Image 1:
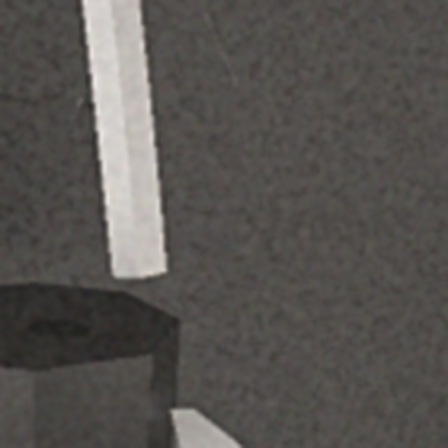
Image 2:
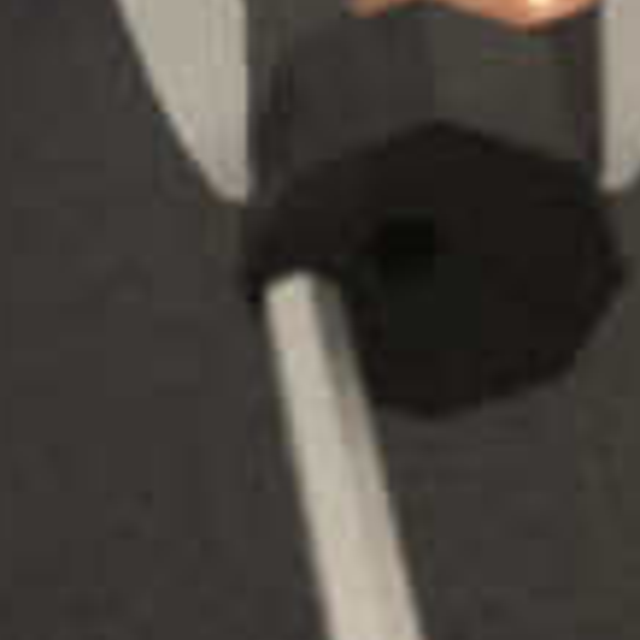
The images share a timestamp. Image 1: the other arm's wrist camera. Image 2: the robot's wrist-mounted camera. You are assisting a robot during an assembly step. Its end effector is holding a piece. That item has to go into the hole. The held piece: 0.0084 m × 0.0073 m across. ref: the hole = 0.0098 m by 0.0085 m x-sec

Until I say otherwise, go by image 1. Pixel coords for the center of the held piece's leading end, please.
(139, 269)

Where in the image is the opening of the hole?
(58, 329)

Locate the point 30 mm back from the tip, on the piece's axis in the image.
(118, 57)

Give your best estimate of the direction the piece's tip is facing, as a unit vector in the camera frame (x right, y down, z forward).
[0.12, 0.96, 0.25]

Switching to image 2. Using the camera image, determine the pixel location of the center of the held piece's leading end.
(301, 304)

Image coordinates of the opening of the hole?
(403, 249)

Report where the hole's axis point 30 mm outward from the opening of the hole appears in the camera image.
(422, 441)

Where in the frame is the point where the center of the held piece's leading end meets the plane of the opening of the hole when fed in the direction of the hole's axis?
(300, 253)

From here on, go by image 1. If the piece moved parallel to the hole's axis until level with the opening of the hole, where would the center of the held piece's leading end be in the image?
(137, 328)

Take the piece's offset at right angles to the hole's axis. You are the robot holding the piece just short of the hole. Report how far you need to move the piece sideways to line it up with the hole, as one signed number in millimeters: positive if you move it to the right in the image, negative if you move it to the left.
-11.4 mm

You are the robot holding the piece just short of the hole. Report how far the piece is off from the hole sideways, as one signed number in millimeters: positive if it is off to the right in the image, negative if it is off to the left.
+11.4 mm

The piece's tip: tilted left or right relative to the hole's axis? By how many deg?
right, 7 degrees

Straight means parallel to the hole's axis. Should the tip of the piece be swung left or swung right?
It should be swung left.

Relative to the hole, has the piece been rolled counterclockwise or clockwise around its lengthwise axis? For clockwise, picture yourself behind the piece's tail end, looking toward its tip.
counterclockwise
